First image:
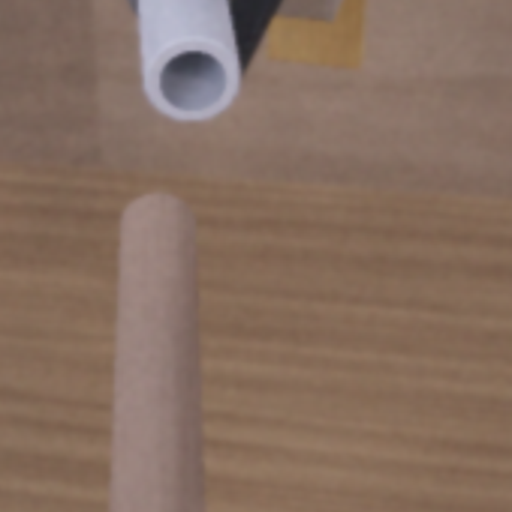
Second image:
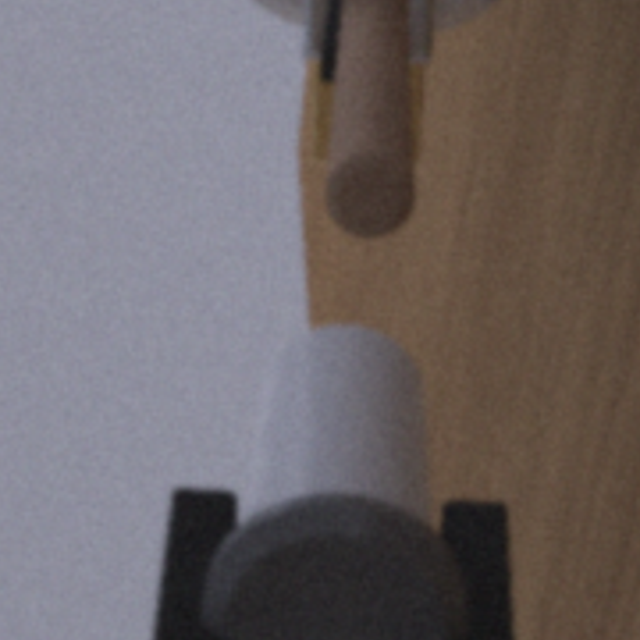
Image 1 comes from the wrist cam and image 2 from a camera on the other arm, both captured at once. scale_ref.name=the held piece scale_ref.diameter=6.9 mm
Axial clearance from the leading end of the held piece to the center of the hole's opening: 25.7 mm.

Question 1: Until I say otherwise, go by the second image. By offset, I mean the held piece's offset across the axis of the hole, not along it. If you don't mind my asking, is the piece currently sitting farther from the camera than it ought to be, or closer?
closer

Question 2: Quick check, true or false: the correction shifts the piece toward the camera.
False

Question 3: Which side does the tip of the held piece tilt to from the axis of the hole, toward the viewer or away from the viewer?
Away

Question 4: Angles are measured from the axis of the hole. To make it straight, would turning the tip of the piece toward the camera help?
Yes

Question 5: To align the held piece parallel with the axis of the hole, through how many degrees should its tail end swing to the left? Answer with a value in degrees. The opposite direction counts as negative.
0

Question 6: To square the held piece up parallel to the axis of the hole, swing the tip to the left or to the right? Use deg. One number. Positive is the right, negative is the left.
0

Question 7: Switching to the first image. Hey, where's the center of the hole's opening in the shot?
[193, 81]

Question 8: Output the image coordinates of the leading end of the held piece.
[158, 220]

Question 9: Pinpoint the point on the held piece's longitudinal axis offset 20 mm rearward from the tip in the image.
[157, 350]

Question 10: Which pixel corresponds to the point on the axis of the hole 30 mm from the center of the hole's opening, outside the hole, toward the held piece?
[213, 231]

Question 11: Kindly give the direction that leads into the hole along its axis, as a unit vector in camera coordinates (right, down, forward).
[-0.08, -0.49, 0.87]

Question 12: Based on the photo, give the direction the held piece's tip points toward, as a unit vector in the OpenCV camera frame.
[-0.04, -0.50, 0.87]

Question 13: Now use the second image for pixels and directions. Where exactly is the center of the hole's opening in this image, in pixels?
[343, 397]

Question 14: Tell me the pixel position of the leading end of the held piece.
[370, 200]

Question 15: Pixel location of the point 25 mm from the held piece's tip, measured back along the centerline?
[373, 99]

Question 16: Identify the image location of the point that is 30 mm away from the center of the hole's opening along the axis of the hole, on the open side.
[350, 239]

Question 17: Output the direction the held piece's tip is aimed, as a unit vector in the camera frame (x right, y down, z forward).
[0.02, 0.26, -0.97]

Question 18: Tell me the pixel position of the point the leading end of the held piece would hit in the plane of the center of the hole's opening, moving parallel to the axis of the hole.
[368, 329]

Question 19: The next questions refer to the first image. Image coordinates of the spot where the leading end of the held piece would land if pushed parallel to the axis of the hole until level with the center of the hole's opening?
[148, 93]

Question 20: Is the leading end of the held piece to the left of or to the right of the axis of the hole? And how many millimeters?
4.9 mm left

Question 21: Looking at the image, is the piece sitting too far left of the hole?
Yes
